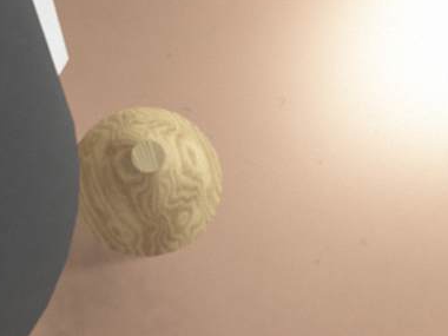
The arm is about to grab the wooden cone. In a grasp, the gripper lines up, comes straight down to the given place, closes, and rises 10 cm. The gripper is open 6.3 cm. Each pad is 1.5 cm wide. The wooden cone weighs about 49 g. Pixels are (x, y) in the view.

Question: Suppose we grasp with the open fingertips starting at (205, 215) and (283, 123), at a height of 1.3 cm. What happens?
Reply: A finger hits the wooden cone on the way in.
